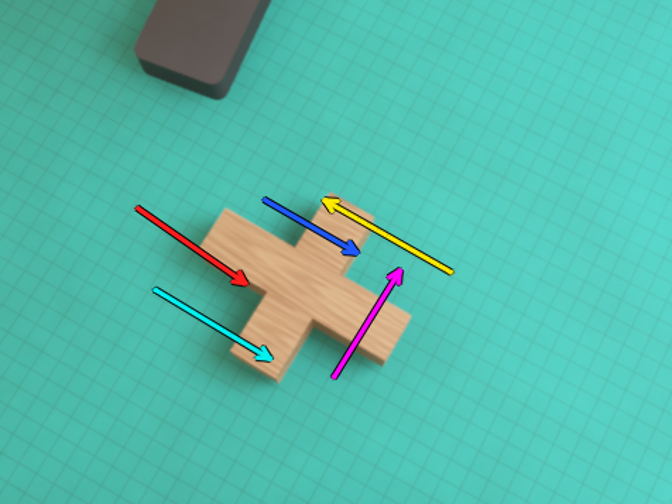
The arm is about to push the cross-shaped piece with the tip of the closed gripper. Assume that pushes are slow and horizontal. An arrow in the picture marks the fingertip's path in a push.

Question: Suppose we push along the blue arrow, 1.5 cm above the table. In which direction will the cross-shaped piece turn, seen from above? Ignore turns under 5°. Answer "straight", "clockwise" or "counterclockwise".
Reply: clockwise
